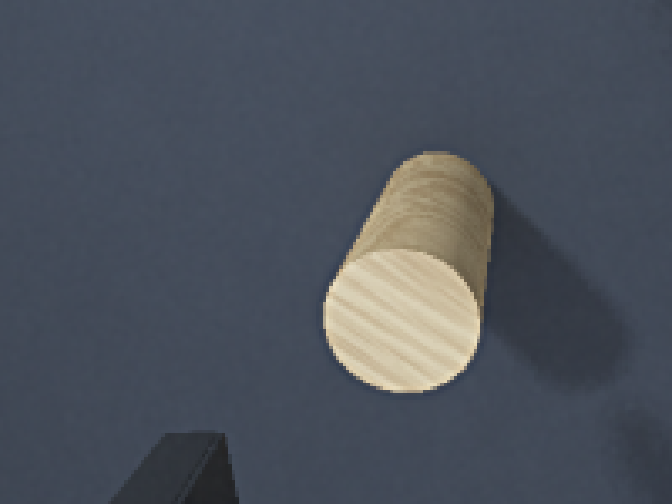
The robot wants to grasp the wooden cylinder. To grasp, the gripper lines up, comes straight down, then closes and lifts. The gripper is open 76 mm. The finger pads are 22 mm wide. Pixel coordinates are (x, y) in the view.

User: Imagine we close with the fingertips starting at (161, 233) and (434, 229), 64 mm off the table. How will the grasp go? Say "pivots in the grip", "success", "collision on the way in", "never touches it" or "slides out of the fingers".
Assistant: collision on the way in
